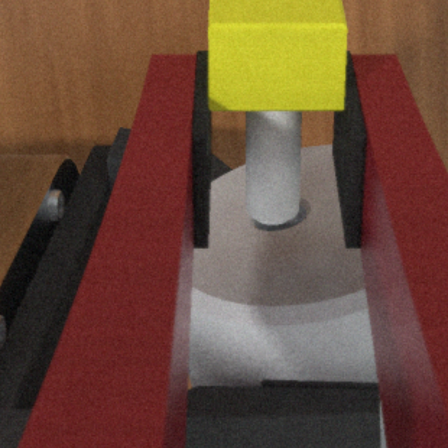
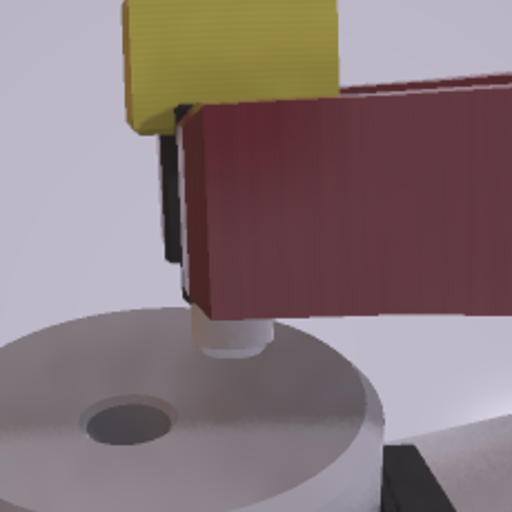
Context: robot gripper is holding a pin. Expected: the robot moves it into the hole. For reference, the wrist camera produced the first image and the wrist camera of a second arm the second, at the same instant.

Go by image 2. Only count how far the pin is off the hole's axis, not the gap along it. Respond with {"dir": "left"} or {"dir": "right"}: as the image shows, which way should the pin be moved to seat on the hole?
{"dir": "left"}

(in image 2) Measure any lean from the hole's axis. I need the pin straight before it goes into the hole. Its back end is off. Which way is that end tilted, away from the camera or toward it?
Away from the camera.

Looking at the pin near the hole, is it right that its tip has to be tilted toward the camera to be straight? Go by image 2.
No

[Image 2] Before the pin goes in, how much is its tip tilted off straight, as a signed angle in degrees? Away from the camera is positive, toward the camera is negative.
-12°
